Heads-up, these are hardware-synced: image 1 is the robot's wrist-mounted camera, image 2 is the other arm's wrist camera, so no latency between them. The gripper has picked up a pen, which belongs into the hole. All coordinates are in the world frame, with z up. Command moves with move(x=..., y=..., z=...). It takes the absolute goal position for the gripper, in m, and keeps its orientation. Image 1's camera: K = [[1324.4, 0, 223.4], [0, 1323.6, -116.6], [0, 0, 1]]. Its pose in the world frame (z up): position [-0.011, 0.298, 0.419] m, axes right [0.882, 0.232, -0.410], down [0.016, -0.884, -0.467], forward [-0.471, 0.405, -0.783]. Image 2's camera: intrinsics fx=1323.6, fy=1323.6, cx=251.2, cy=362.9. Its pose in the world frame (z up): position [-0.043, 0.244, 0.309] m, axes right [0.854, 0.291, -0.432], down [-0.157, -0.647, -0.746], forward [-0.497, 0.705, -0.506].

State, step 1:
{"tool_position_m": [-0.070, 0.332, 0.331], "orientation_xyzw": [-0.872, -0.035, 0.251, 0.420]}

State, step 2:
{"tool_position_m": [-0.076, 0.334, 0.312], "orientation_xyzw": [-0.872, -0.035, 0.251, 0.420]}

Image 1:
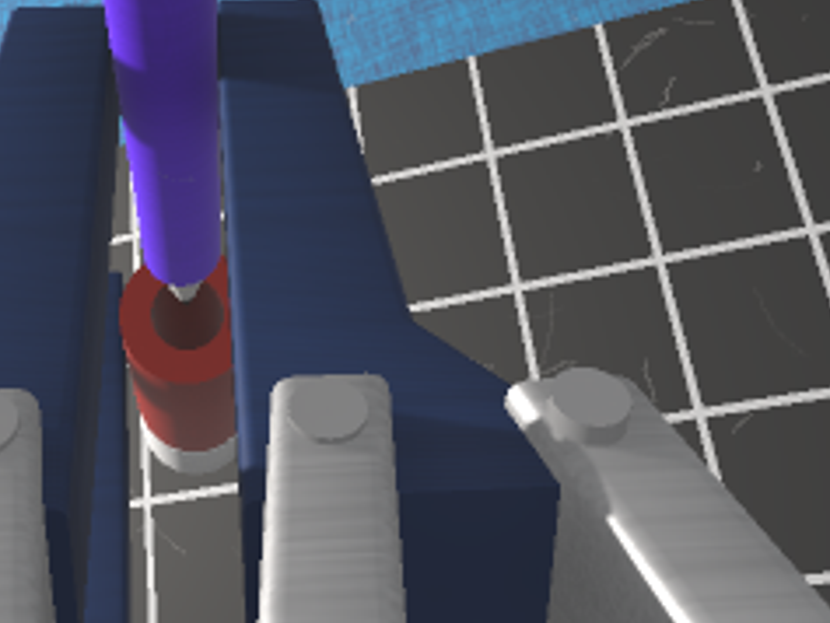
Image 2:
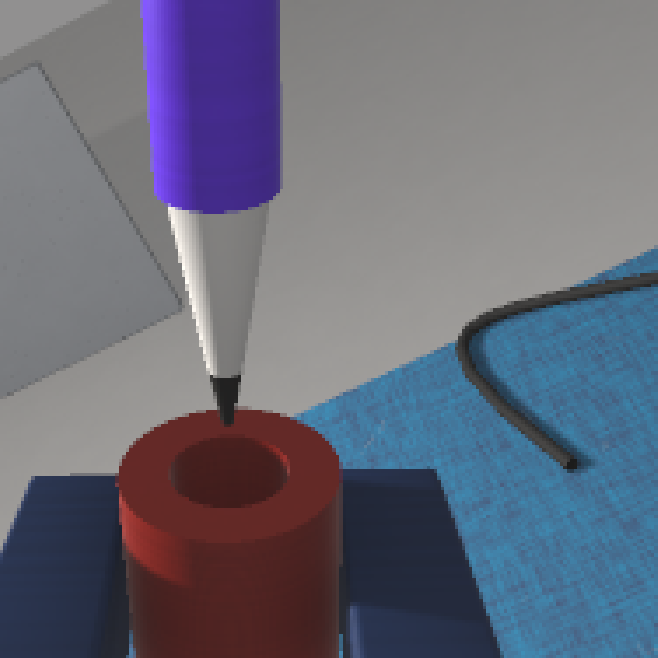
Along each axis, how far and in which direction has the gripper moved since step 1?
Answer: [-0.006, 0.002, -0.019]

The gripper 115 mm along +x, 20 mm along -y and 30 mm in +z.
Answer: move(x=0.039, y=0.314, z=0.342)

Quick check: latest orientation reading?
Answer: [-0.872, -0.035, 0.251, 0.420]
